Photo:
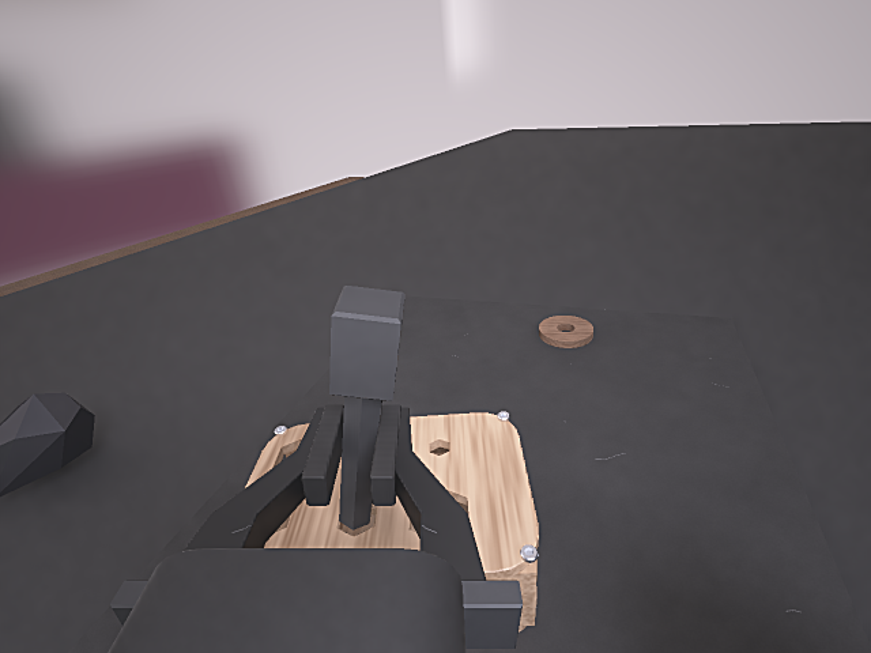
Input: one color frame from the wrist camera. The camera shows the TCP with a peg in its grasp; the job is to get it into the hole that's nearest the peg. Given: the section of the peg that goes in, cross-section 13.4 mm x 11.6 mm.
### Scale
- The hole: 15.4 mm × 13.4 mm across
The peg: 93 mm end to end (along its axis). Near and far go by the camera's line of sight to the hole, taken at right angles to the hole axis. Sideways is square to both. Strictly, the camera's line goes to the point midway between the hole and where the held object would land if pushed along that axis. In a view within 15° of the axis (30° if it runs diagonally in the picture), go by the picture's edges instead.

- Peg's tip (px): (355, 514)
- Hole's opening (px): (357, 517)
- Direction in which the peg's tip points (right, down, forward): [-0.13, 0.86, 0.49]
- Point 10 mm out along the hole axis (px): (352, 500)
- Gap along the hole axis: 2.9 mm
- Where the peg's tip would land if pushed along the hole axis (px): (356, 519)

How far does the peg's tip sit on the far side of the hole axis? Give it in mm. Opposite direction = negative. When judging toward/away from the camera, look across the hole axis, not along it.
-1.0

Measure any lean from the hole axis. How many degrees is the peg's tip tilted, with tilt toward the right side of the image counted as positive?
-12°

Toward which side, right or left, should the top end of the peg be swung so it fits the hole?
left

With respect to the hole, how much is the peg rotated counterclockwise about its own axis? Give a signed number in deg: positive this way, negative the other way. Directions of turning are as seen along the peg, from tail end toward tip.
0

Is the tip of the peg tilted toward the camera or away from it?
away

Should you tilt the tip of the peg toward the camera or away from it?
toward
